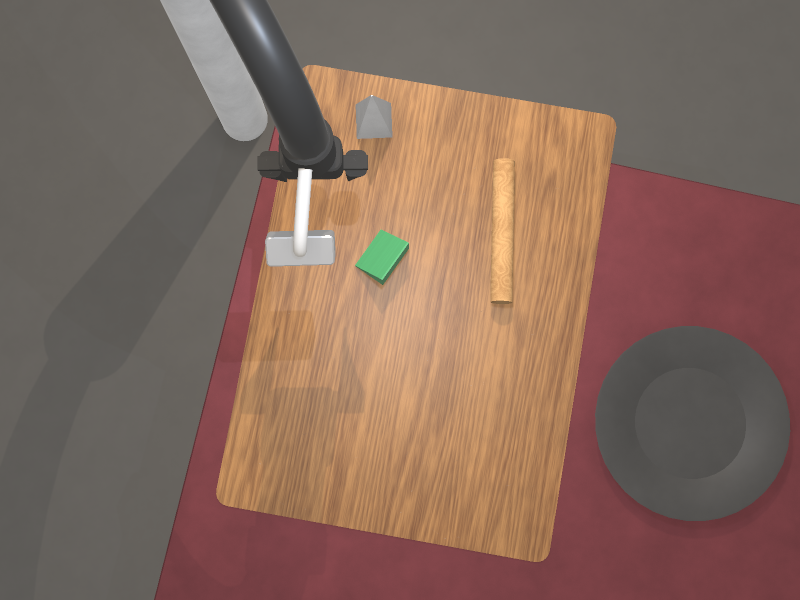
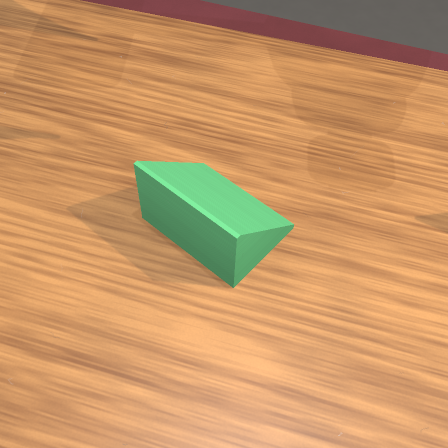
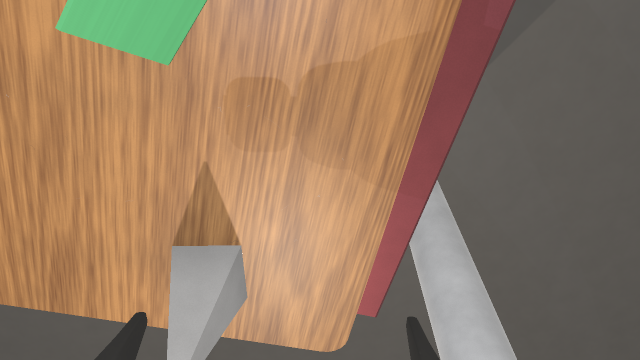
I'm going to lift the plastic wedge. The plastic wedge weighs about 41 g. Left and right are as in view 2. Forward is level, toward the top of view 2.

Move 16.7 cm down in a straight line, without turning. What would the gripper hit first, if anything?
The table
